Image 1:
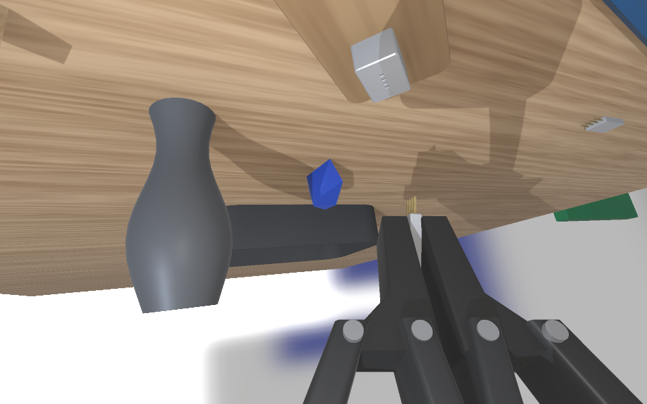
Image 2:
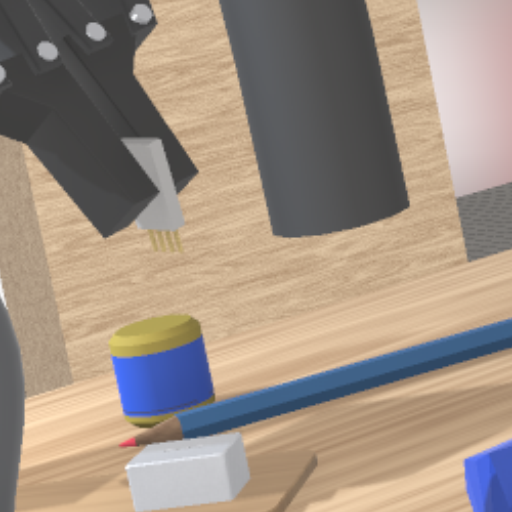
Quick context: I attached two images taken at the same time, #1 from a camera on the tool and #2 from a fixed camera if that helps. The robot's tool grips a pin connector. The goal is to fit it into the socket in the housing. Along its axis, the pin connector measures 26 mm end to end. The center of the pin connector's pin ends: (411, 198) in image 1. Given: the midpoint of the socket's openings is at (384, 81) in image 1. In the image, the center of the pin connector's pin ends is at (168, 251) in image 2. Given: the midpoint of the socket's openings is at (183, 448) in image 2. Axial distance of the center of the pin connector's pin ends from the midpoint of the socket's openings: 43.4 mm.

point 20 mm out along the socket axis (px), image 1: (394, 130)
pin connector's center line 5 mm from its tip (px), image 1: (410, 213)
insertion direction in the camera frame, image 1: [-0.12, -0.95, 0.28]
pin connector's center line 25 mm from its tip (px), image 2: (137, 144)
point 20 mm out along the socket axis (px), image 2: (164, 360)
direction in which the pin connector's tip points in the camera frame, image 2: [0.24, 0.93, 0.28]
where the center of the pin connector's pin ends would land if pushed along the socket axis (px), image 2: (209, 445)
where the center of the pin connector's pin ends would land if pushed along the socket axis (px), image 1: (388, 90)

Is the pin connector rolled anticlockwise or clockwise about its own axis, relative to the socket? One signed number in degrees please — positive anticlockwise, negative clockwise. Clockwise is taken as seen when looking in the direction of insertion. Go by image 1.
-27

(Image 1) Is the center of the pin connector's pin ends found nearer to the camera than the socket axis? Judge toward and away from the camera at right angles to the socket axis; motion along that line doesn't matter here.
no

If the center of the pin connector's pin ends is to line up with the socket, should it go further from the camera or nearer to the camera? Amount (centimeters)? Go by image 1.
nearer, 0.6 cm

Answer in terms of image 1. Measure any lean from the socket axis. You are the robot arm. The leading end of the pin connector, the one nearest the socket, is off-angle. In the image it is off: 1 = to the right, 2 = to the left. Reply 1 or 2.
1

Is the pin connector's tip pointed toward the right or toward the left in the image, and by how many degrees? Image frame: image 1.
Toward the right, 12°
